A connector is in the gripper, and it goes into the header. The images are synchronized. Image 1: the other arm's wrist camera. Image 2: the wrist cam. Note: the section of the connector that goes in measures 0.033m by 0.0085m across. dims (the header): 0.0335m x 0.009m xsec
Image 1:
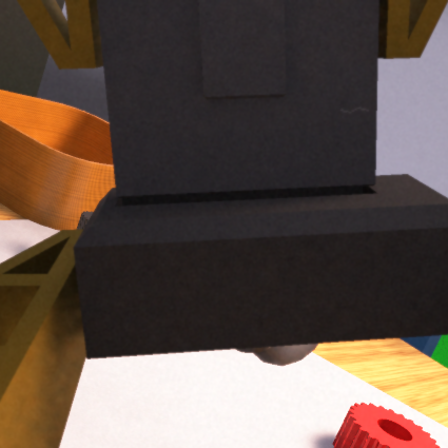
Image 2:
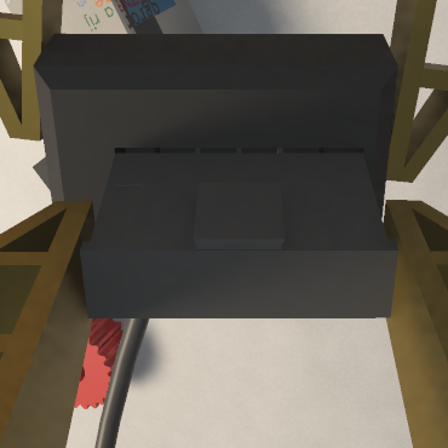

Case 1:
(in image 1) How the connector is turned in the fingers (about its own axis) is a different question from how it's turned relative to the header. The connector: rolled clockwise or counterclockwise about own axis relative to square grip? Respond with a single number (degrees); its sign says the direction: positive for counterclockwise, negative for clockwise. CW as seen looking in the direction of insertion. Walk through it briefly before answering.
Across its leading end, its midline runs from (119, 192) to (368, 180)
Square in the fingers, that would run from (119, 192) to (368, 180)
So it's rolled about 0°
Answer: 0
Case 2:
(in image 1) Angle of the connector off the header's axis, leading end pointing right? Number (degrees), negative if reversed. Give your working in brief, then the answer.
Leading end at (245, 186)
20 mm back along its center line: (239, 25)
If it were straight, that would be at (239, 25)
The difference has a component of 0.0 px left
At about 8.11 px/mm, that's 0.0 / 8.11 = 0.0 mm
Its tail end leans asin(0.0 / 20) = 0° that way
Answer: 0
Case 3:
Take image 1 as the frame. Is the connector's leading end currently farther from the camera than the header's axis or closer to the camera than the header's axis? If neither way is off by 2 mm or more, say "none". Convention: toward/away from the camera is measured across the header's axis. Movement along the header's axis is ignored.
none
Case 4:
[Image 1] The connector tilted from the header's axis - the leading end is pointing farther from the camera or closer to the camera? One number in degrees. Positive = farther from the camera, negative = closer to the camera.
0
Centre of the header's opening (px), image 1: (246, 193)
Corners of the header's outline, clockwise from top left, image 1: (121, 192), (362, 181), (378, 193), (115, 206)
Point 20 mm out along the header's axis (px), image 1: (239, 32)
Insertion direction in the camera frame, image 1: [0.03, 0.94, 0.33]
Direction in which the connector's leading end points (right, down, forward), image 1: [0.03, 0.94, 0.33]
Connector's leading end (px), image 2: (239, 181)
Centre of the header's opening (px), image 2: (239, 178)
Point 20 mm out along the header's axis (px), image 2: (239, 254)
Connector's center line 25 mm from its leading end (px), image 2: (239, 281)
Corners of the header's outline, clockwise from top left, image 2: (114, 147), (363, 147), (358, 207), (119, 207)
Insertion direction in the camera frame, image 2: [-0.01, -0.55, 0.83]
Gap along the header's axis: 0.9 mm
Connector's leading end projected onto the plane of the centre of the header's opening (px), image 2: (239, 178)
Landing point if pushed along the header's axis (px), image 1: (246, 193)
